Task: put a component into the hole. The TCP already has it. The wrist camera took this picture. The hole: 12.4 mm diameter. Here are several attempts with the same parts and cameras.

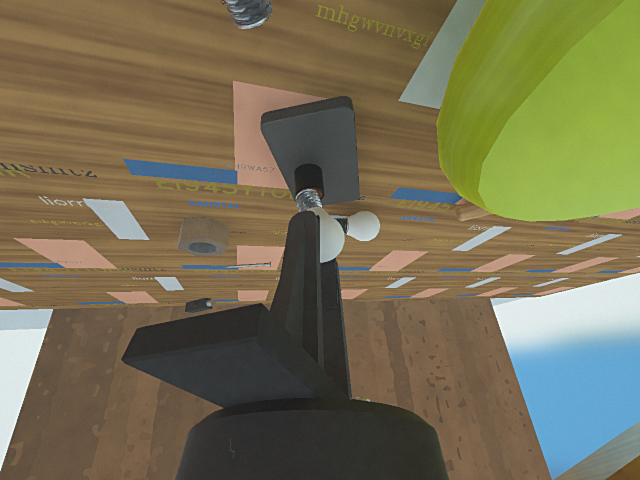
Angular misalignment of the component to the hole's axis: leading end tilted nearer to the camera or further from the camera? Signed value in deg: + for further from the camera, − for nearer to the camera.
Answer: +4
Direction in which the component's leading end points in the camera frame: [-0.28, -0.84, 0.47]
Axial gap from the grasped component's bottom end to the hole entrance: 1.3 mm

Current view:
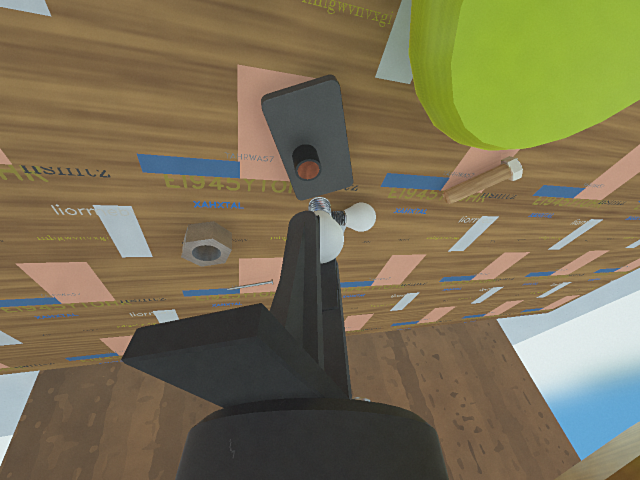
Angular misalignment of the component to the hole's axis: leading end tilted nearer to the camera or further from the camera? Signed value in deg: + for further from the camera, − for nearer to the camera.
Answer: +9
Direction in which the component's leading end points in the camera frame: [0.00, -0.70, 0.71]
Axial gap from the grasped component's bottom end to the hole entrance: 23.0 mm

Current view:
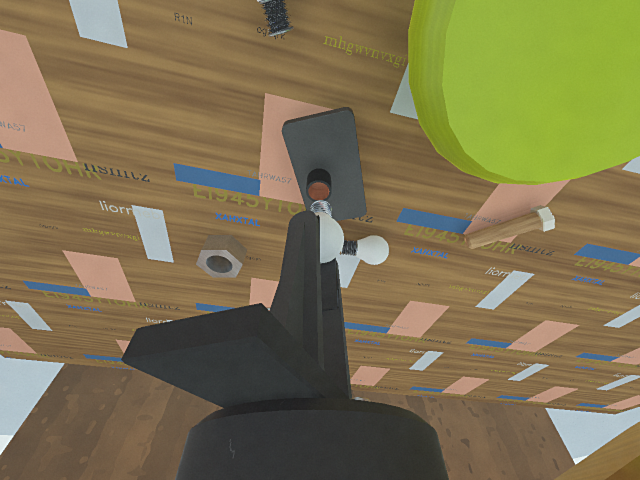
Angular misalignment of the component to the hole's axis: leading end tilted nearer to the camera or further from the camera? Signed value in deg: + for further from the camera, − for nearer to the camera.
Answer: +3
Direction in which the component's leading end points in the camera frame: [0.03, -0.63, 0.77]
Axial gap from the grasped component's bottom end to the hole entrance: 18.6 mm

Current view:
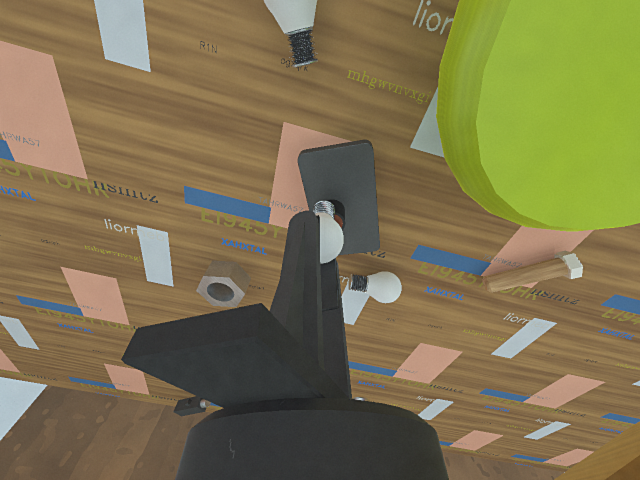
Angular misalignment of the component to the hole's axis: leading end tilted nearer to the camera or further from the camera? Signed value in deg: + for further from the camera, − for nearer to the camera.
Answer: -3
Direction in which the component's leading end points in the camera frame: [0.10, -0.63, 0.77]
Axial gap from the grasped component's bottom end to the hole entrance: 1.1 mm

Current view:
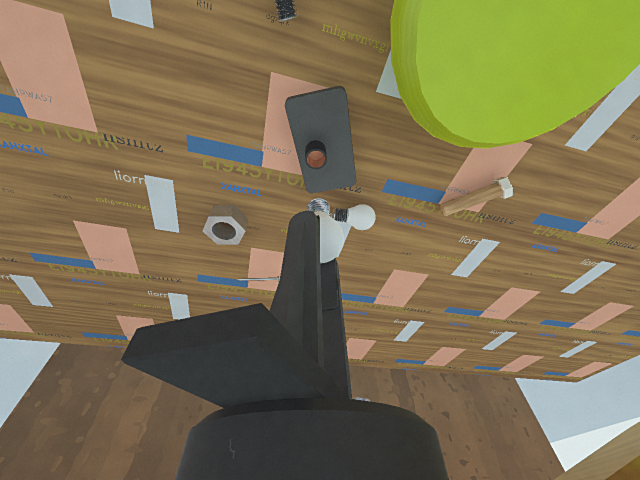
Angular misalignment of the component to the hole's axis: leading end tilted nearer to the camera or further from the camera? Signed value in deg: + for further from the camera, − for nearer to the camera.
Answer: 0
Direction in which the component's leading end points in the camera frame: [-0.03, -0.67, 0.74]
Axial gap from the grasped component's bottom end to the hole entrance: 56.6 mm

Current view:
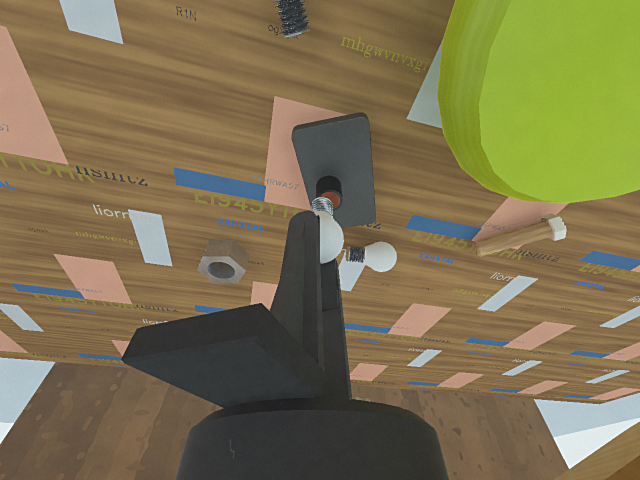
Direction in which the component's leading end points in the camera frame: [0.05, -0.70, 0.71]
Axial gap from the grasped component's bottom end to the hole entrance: 8.5 mm
